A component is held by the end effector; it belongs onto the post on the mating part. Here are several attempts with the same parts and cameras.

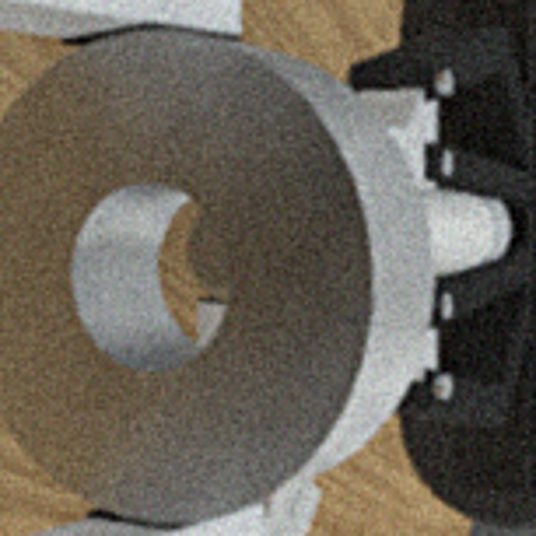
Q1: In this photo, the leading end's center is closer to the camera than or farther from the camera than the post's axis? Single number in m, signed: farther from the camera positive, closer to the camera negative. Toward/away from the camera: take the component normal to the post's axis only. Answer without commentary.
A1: -0.0159

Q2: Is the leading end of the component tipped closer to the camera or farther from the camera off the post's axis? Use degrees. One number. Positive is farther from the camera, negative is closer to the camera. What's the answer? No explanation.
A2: 0

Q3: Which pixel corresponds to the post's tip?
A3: (224, 249)

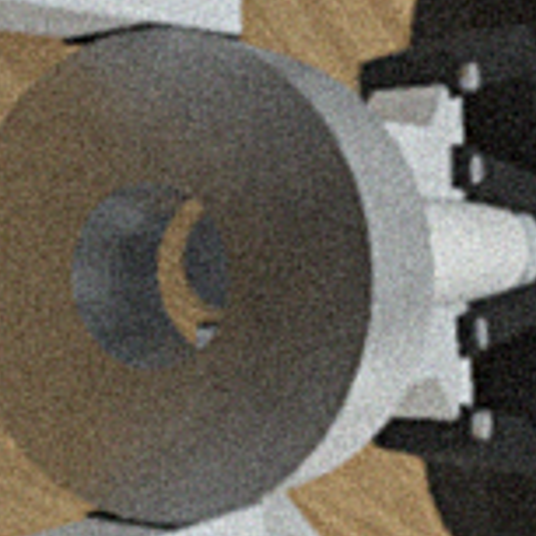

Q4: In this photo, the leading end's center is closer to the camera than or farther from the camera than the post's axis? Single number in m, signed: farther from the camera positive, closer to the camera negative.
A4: -0.0010

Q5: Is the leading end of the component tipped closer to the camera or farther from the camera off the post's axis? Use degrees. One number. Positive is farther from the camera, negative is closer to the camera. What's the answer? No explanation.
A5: 0

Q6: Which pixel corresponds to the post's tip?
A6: (225, 259)

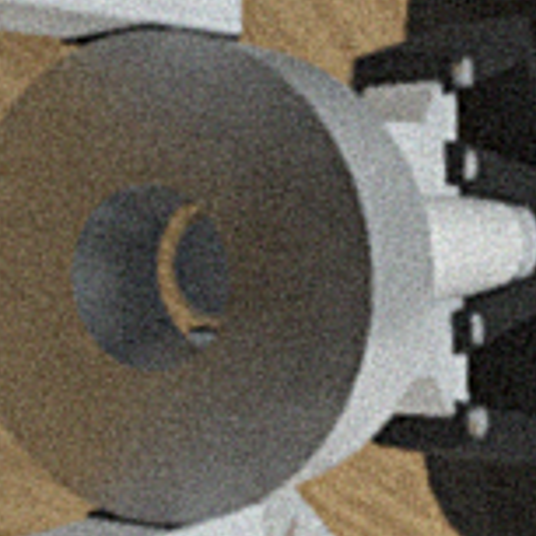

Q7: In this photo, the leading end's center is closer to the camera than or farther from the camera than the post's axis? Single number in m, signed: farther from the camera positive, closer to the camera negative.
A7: -0.0018

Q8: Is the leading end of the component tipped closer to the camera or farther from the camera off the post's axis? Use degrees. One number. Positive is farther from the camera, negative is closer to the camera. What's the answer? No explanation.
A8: 0

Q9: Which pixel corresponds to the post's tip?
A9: (215, 266)

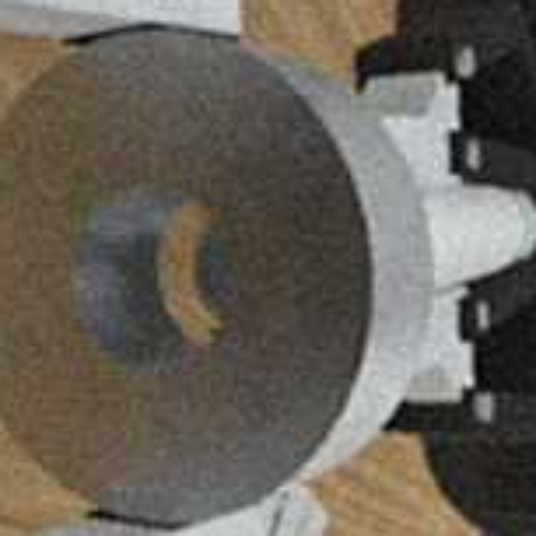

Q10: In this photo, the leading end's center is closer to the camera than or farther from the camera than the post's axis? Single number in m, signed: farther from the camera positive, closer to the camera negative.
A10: -0.0003

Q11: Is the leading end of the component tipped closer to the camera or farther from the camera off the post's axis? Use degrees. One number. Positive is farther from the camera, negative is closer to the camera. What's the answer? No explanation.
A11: -1

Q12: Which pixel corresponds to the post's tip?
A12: (238, 270)
